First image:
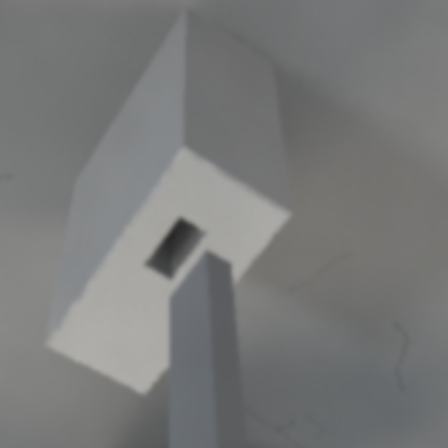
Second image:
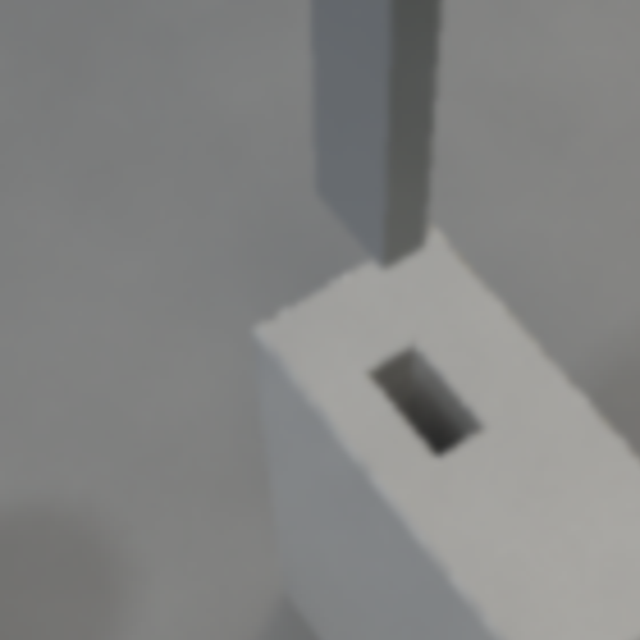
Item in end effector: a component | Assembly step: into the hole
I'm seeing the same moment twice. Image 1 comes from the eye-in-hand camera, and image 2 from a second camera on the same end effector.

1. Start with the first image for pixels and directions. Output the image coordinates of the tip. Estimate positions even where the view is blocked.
(199, 278)

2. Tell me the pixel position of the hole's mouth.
(175, 249)

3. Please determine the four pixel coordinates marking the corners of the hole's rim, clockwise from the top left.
(179, 217), (206, 233), (171, 280), (144, 265)

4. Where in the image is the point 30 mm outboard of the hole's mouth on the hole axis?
(171, 379)

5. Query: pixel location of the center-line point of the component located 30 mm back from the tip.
(206, 436)

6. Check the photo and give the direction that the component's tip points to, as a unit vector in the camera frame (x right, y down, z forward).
[-0.02, -0.68, 0.73]

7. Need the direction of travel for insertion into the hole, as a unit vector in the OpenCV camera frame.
[0.00, -0.67, 0.74]

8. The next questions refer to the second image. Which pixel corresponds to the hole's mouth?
(425, 399)

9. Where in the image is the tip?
(369, 222)

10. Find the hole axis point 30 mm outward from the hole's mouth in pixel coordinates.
(433, 173)

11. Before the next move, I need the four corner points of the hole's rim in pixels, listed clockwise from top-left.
(367, 371), (413, 343), (483, 426), (437, 456)

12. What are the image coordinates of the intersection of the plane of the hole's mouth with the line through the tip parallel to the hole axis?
(371, 341)

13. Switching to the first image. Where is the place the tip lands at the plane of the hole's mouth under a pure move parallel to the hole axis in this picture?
(199, 212)

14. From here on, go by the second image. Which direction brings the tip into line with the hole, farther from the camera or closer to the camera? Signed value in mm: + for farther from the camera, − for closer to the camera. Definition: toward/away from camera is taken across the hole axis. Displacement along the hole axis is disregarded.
-5.4

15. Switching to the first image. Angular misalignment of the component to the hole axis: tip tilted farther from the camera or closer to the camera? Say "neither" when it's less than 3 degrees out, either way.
neither

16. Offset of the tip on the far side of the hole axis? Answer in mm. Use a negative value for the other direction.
-6.1

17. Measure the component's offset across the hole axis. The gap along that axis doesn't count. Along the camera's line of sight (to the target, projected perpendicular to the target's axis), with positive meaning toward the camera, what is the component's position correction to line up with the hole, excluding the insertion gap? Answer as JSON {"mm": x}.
{"mm": -6.1}

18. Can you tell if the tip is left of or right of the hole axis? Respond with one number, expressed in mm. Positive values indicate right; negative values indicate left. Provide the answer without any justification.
3.4
